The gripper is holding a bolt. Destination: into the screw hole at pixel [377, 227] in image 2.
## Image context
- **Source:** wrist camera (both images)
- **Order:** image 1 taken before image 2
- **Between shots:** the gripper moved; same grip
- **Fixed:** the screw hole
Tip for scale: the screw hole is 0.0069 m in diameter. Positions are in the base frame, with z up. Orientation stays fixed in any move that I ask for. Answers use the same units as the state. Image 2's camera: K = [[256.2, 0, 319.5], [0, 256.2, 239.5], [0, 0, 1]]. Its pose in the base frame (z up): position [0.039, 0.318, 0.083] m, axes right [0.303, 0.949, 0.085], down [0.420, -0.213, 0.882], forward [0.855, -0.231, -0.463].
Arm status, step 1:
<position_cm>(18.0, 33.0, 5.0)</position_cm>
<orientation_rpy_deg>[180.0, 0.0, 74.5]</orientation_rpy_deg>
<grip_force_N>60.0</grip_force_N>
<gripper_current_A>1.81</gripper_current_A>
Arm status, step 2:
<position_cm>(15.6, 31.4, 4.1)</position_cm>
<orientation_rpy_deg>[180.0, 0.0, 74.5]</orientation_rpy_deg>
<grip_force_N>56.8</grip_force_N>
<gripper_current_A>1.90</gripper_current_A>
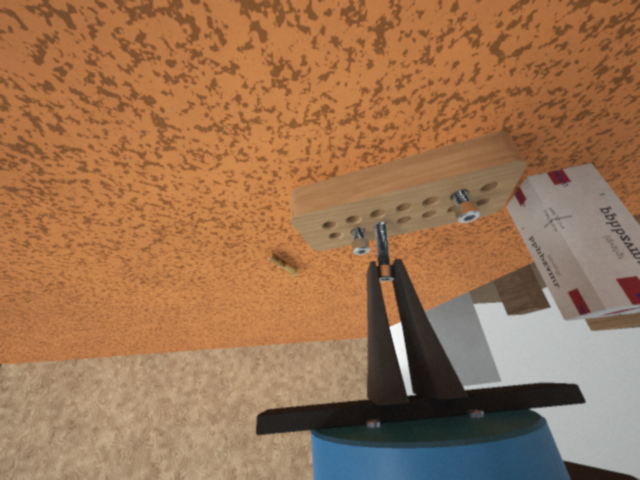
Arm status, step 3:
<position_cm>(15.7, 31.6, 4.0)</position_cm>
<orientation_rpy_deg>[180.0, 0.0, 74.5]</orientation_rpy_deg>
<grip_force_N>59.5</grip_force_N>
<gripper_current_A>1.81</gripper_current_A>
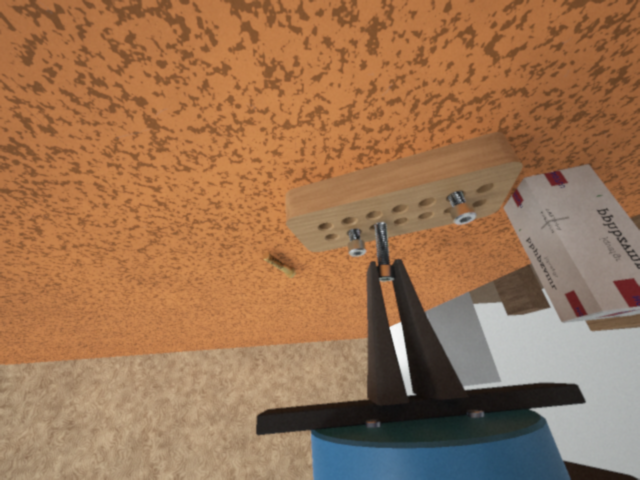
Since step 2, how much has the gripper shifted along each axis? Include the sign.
(0.1, 0.2, -0.1)
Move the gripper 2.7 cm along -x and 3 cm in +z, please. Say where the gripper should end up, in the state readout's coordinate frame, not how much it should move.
(13.0, 31.6, 7.0)
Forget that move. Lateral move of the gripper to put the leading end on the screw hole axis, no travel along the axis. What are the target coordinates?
(16.4, 31.4, 4.0)
